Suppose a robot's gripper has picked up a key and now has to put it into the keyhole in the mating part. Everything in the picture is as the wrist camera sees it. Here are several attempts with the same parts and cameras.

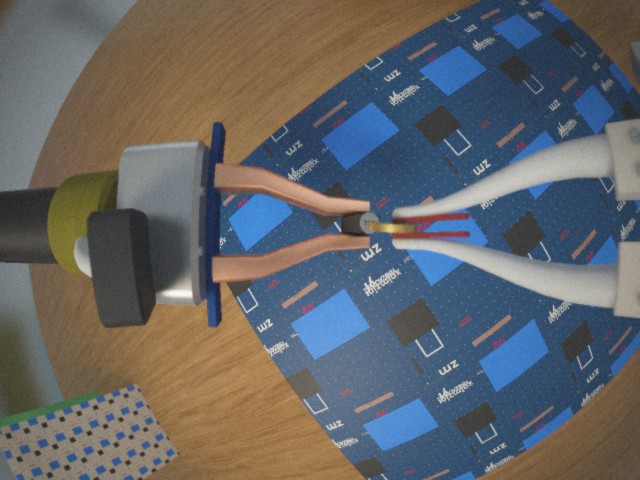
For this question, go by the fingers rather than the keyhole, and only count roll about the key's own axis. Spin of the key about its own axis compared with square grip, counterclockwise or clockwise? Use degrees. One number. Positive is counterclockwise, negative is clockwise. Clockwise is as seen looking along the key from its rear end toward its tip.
0
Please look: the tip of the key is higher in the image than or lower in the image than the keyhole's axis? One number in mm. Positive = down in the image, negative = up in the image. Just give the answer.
0.2
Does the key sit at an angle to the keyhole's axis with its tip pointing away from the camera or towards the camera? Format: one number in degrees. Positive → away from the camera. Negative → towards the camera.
7

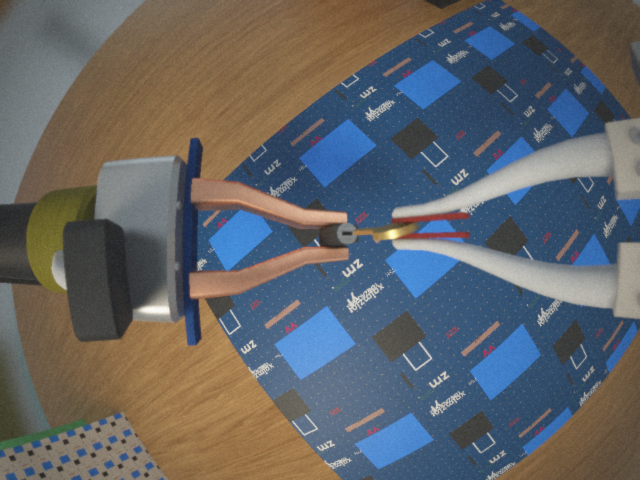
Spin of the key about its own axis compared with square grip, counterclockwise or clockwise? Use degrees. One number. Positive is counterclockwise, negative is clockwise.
18
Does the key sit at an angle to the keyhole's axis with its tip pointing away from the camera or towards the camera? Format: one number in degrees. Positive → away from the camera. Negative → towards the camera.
-4

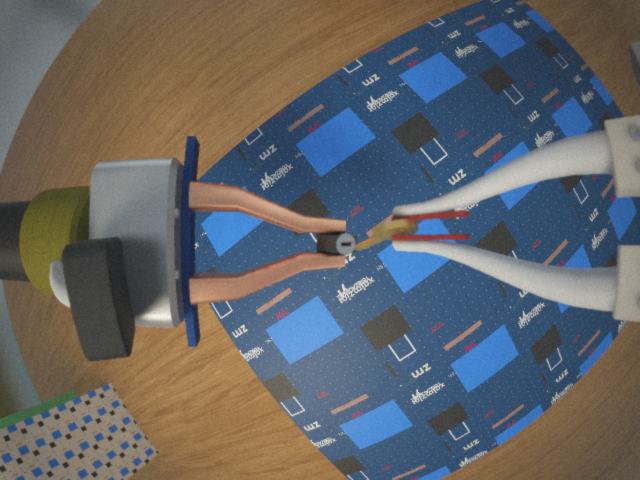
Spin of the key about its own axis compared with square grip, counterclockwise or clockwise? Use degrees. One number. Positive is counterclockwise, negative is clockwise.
0
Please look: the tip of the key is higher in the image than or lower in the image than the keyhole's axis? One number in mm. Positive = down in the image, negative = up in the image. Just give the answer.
1.7

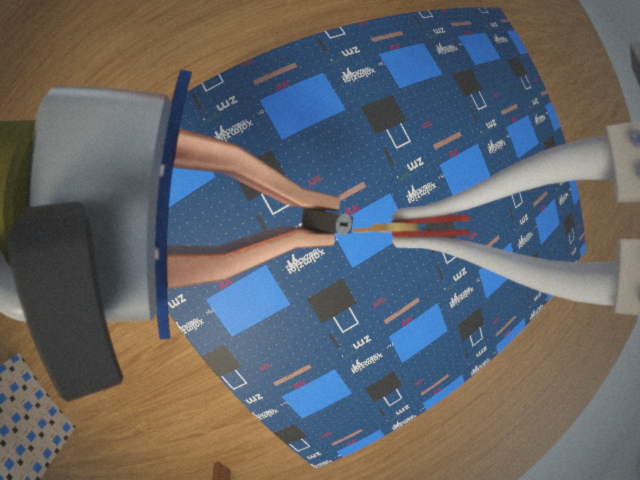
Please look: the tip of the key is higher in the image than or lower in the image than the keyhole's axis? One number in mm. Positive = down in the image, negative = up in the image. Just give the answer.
1.7
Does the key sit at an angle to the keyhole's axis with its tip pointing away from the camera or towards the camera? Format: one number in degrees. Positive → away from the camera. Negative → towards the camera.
20

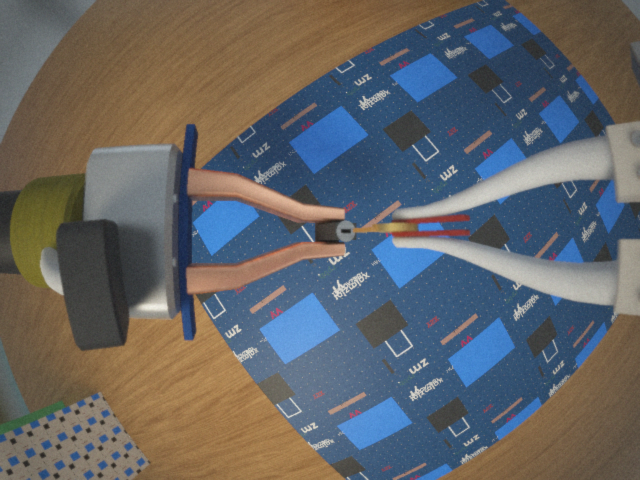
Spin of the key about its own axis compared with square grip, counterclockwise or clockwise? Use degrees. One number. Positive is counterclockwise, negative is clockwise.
0
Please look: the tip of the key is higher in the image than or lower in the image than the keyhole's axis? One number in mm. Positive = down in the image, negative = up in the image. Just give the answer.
0.0
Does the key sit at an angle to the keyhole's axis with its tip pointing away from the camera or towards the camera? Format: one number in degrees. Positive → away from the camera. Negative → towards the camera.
0

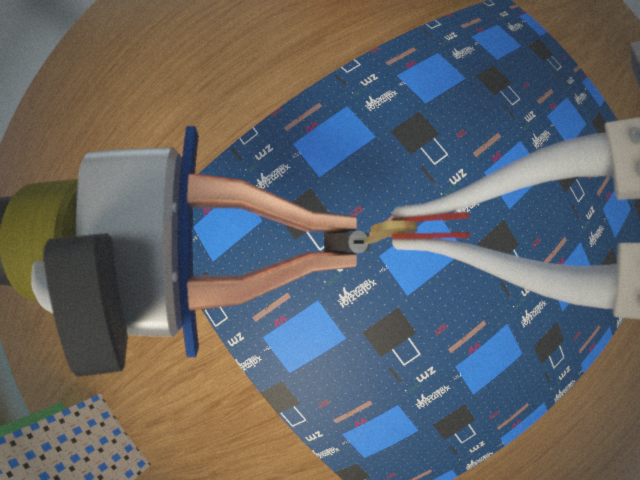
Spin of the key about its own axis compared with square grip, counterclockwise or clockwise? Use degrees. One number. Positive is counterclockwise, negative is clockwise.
0
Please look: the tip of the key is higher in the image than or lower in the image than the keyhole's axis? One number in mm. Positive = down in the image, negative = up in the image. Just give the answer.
-0.2
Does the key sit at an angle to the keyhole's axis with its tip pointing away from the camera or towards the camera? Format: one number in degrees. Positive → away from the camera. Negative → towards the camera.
14

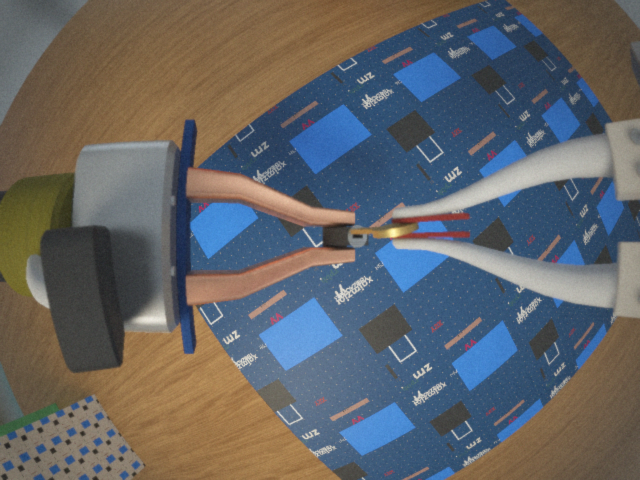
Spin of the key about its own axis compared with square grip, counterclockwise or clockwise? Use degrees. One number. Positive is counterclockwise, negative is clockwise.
15
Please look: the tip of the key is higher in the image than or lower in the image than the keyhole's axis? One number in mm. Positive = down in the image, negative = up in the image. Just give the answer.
-3.0
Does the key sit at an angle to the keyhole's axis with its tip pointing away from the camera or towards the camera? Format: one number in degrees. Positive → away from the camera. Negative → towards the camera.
-2

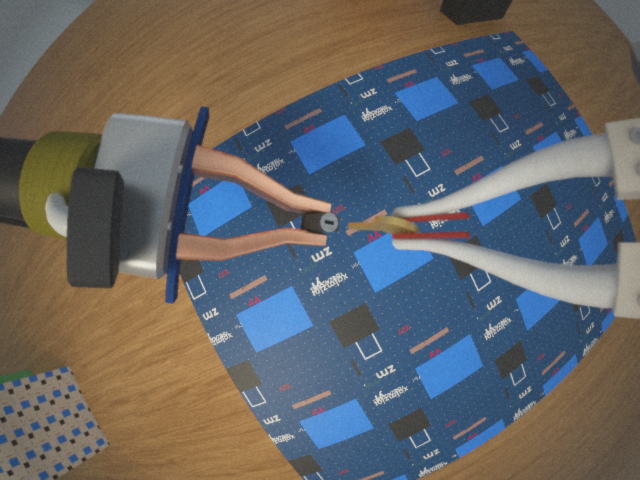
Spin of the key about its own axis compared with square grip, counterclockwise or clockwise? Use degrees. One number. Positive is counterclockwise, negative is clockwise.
-17
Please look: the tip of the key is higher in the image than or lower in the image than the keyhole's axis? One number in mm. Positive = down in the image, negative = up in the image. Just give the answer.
3.1
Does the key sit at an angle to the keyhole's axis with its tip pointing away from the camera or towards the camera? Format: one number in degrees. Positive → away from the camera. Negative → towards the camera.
-4
